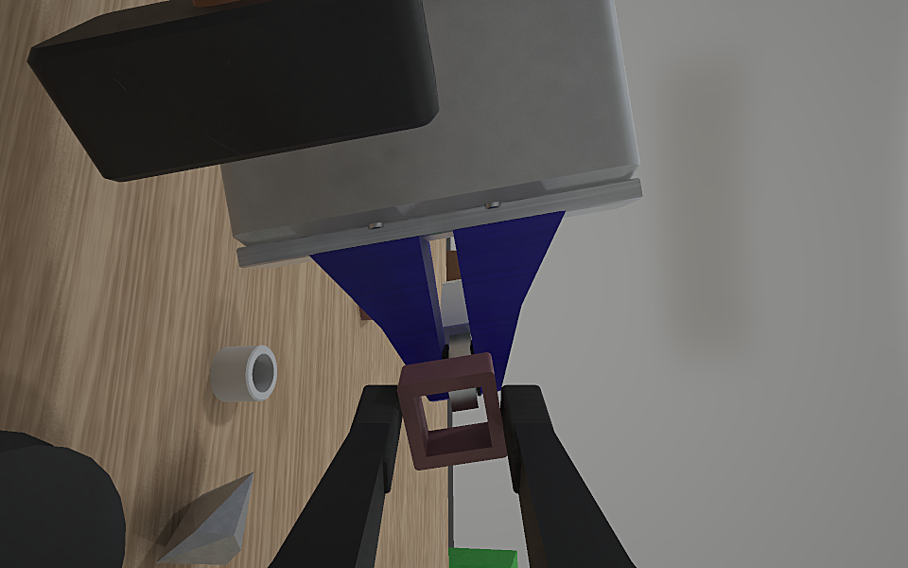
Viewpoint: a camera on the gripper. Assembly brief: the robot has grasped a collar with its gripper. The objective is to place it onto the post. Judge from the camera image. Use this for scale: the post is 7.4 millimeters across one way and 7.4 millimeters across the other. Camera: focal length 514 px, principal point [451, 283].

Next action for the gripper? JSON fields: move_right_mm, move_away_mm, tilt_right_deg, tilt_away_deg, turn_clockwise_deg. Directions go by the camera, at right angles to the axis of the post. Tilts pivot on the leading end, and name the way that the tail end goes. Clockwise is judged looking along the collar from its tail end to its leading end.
{"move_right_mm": 2.7, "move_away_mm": 1.0, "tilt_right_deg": 0, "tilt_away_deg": 0, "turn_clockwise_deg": 0}
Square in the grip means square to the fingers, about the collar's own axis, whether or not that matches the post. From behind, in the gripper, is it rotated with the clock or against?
against
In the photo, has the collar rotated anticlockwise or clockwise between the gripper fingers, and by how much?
It has rotated 10° anticlockwise between the fingers.
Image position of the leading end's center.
[453, 398]
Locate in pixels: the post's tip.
[463, 398]
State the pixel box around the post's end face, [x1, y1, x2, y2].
[447, 384, 478, 412]
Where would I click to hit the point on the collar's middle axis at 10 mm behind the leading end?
[453, 418]
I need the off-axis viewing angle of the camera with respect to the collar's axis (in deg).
28
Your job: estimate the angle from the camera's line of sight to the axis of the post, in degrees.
28
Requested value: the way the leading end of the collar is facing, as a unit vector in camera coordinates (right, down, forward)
[0.00, -0.27, 0.96]
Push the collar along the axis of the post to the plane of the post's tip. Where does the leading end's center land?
[453, 395]
